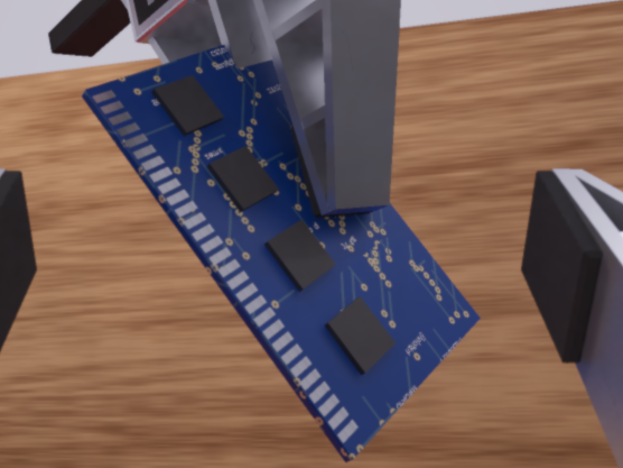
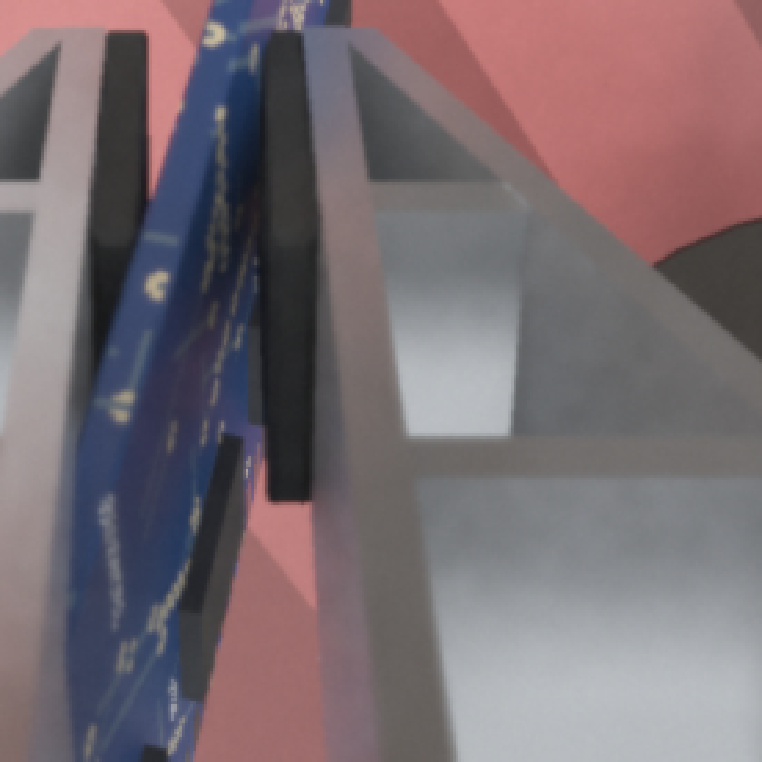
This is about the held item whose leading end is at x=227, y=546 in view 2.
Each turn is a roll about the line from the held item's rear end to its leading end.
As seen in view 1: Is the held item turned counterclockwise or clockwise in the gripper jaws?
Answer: counterclockwise
